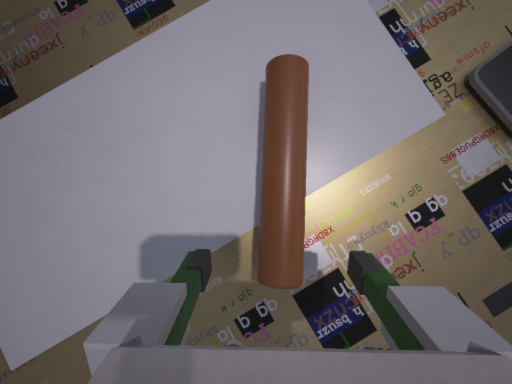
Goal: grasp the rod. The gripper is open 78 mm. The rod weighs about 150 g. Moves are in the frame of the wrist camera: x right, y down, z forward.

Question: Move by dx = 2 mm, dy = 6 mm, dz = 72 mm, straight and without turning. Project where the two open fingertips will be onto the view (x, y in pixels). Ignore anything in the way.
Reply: (229, 242) and (316, 243)

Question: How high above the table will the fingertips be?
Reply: -8 mm

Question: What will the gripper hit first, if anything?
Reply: The table
